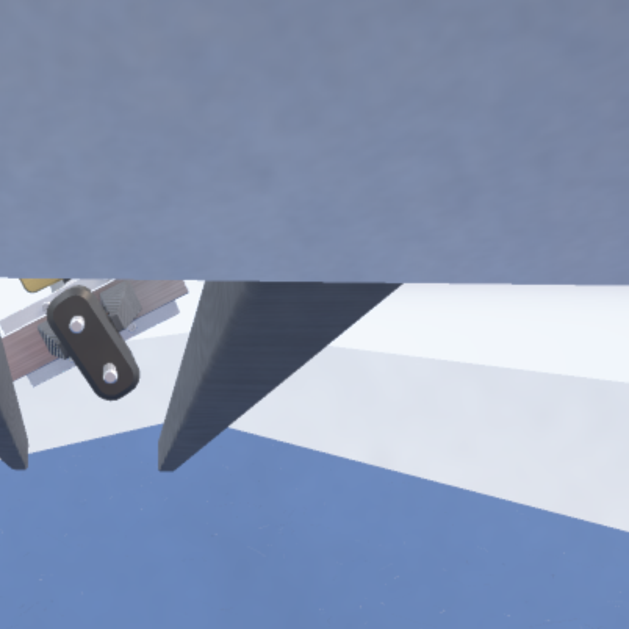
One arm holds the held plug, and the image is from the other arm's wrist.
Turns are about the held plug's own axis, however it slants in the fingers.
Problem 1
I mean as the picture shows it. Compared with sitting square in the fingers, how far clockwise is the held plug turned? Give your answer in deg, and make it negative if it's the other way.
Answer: -7
